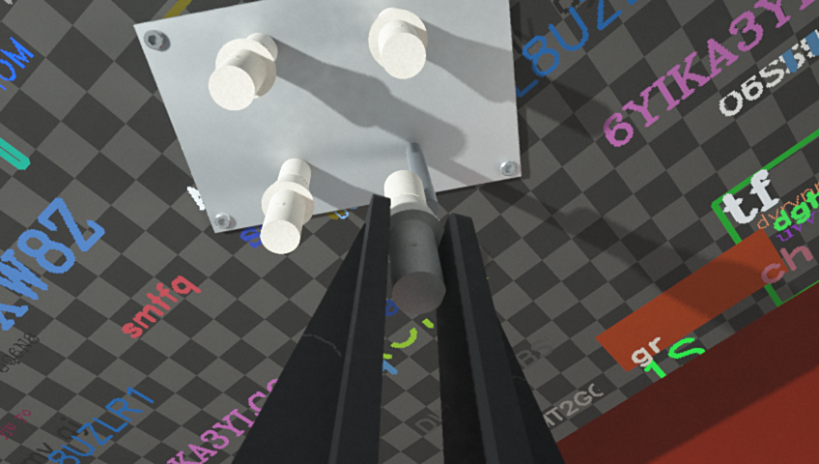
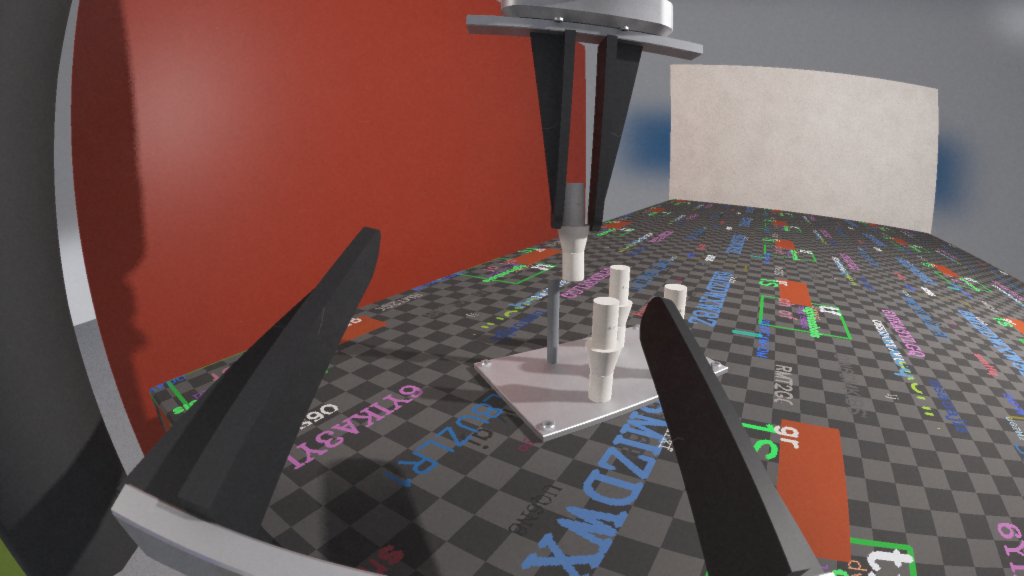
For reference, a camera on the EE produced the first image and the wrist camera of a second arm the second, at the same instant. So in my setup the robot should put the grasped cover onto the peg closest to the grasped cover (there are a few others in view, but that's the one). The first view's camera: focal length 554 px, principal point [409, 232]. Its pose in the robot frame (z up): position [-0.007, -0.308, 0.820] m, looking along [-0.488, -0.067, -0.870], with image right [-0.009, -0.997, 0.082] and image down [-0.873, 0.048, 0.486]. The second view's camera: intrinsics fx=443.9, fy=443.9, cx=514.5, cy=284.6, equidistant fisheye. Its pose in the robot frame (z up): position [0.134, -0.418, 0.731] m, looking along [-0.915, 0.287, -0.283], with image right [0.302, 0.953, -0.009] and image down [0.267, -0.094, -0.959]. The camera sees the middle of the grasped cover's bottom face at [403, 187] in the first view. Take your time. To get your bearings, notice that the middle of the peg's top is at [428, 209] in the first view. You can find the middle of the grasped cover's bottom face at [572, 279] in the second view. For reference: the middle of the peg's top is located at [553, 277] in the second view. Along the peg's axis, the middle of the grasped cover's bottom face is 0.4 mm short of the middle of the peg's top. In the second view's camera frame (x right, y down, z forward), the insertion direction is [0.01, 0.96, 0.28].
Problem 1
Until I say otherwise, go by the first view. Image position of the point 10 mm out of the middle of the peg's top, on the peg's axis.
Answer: [432, 224]
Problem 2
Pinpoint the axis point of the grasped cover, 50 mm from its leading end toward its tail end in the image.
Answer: [418, 287]
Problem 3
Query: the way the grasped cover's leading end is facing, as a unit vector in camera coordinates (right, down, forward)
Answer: [-0.08, -0.53, 0.85]
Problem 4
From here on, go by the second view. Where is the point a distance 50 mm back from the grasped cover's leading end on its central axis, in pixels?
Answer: [573, 187]
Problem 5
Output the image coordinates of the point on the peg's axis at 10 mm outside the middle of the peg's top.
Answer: [554, 260]
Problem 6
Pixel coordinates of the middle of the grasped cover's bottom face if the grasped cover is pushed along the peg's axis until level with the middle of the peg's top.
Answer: [572, 280]
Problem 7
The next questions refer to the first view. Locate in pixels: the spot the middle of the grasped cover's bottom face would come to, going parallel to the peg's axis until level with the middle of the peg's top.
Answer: [403, 186]
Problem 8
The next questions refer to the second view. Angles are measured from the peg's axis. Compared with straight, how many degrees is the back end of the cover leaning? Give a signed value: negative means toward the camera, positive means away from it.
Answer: +3°
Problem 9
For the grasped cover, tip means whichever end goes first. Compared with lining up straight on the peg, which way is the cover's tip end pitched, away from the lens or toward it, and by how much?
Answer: Toward the lens, 3°
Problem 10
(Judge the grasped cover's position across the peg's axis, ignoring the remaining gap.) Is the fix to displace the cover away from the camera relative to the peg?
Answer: Yes
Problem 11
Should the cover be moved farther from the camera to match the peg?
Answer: Yes
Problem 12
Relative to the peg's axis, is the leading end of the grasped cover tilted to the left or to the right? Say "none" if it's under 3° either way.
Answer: none
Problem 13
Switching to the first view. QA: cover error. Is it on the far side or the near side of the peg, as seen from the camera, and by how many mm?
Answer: Near side, 9 mm
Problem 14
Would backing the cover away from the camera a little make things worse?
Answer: No
